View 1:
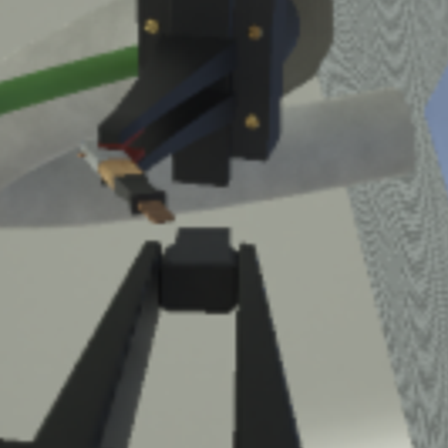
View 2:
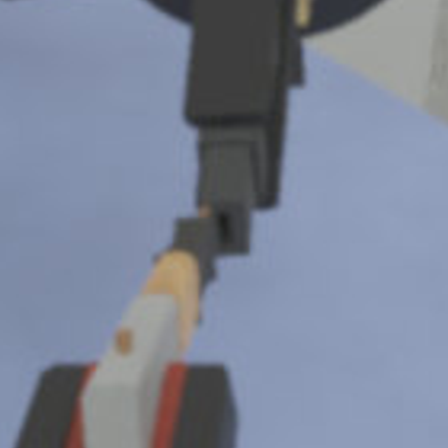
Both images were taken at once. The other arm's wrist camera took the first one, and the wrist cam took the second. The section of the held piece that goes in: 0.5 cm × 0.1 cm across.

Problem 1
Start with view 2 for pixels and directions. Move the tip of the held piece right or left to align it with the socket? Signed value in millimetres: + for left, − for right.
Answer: -2.4
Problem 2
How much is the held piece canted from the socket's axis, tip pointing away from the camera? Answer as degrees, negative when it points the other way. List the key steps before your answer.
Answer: If it were straight, the held piece would be seen about 36° from end-on
It's seen about 16° from end-on
Its rear end leans 36 - 16 = 20° toward the camera, so its tip points away from the camera
Final answer: +20
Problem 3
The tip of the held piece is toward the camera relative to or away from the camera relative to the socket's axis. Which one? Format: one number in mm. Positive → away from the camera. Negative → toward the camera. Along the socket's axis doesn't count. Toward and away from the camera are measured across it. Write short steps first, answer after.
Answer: View 2: tip at (207, 221), socket at (224, 229)
View 1: tip at (164, 221), socket at (204, 241)
Let g be the gap along the axis, d the offset away from view 2's camera, and s the offset to the right in view 2
s ≈ -2.4 mm
In view 2 it looks -0.8 mm out along the axis: 0.59 g + 0.8 d + 0.01 s = -0.8
In view 1 it looks -8.8 mm across the axis (right is positive): 0.95 d + 0.31 s = -8.8
Solving: g = 10.2 mm, d = -8.5 mm
Final answer: -8.5
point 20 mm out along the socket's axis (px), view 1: (208, 211)
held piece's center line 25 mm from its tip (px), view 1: (135, 189)
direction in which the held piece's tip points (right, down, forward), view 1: [0.34, 0.30, -0.89]
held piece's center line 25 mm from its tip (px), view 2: (183, 276)
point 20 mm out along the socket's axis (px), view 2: (215, 320)
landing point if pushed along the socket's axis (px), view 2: (213, 179)
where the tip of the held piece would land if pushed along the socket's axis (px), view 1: (160, 237)
